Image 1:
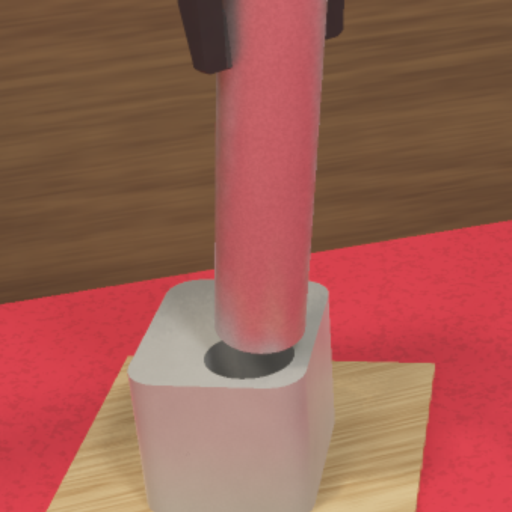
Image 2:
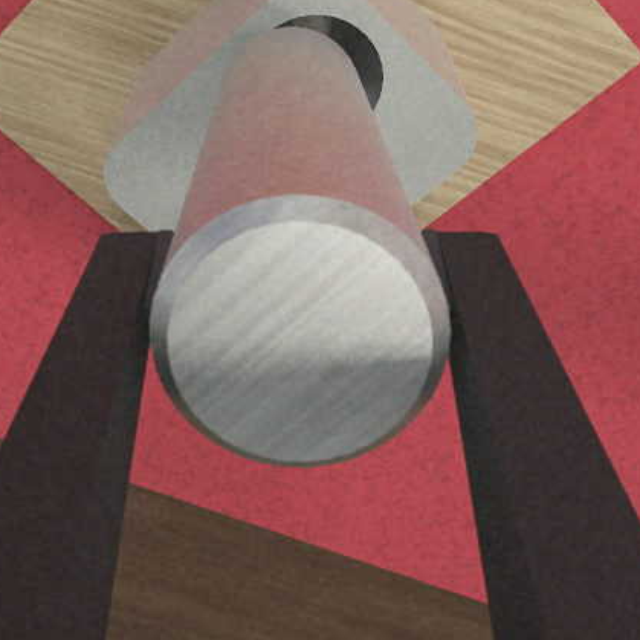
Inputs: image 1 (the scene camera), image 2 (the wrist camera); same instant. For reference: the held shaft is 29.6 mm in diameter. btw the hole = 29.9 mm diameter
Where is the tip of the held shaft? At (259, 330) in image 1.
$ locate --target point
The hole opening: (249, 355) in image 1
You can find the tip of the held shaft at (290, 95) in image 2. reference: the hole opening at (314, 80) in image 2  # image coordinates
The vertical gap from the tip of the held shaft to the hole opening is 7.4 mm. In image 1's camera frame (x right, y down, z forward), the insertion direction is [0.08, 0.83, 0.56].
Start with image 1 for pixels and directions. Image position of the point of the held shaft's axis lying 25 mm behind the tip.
(262, 266)
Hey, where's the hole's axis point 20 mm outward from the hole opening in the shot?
(244, 301)
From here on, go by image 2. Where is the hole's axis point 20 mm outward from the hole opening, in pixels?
(316, 117)
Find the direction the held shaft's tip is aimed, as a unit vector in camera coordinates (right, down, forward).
[0.06, -0.31, 0.95]
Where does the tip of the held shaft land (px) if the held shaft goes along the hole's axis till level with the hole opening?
(290, 82)
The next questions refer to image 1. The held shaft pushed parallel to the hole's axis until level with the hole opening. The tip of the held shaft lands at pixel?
(261, 349)
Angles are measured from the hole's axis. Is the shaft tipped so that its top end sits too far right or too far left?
right
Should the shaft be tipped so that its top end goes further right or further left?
left
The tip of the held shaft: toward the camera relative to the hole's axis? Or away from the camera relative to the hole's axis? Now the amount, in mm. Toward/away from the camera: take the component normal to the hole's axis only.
away, 3.2 mm
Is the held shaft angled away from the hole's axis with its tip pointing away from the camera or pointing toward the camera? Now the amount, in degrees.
away, 9°
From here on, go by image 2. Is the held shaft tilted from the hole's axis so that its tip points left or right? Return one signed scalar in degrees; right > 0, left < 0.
-1
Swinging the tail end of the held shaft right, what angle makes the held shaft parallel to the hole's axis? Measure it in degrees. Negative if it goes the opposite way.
-1
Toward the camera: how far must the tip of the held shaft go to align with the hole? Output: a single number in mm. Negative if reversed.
+0.2
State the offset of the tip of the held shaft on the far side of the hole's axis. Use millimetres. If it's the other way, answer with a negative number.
+0.2
